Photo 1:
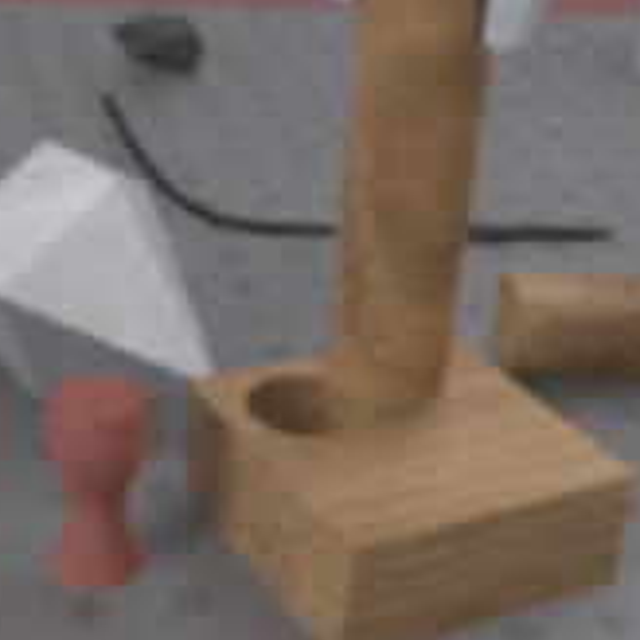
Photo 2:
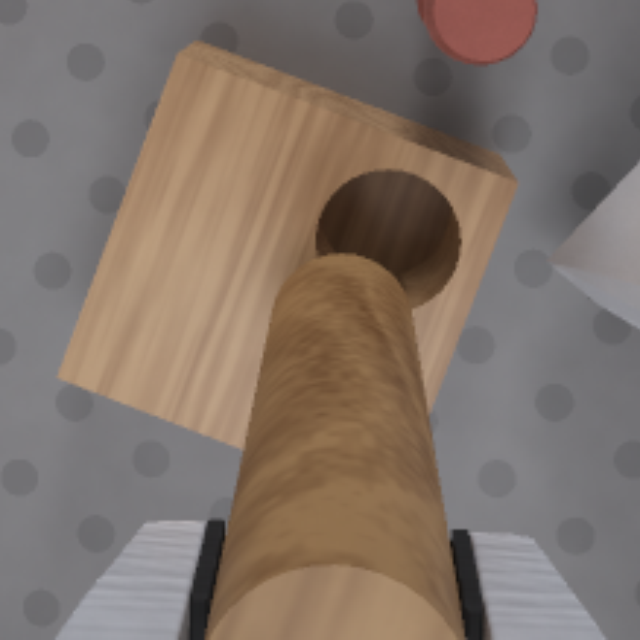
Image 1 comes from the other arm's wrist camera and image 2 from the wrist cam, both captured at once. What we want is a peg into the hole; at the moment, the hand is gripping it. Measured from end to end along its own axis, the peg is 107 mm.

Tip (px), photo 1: (385, 374)
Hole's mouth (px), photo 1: (309, 404)
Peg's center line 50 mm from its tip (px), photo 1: (410, 163)
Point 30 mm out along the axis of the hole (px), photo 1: (320, 281)
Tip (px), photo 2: (341, 324)
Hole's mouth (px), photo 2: (388, 241)
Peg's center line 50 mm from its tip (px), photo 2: (339, 440)
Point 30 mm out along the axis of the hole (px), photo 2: (394, 289)
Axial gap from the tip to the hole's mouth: 6.1 mm
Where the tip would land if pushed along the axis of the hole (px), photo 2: (342, 313)
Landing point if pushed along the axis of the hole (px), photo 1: (383, 398)
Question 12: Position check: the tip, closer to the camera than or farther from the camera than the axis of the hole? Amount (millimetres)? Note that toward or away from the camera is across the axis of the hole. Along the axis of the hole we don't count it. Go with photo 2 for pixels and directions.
Farther, 14.4 mm
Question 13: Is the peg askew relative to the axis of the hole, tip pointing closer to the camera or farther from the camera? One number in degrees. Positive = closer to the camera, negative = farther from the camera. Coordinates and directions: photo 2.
0
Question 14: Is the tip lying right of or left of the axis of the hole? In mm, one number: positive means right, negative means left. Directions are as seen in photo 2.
-9.9
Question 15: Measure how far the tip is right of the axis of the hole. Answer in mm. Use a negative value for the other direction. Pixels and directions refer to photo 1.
16.2
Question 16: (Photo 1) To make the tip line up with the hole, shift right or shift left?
Left
